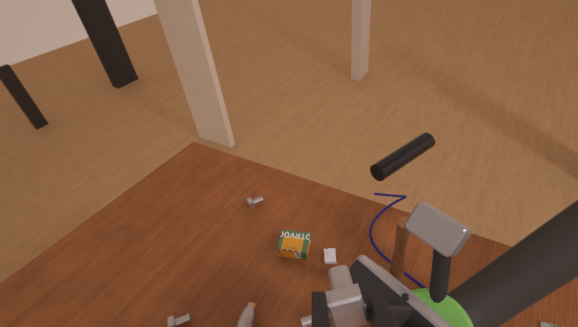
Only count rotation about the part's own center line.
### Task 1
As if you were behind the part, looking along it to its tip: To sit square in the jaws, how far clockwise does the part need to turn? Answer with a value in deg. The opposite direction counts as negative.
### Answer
18
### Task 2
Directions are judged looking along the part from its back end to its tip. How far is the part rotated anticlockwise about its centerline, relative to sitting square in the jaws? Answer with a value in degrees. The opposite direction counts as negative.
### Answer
18
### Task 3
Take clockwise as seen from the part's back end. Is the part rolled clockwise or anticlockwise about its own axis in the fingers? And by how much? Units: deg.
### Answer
18° anticlockwise
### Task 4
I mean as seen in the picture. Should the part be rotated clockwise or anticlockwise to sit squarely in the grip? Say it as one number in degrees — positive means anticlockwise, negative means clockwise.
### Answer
-18
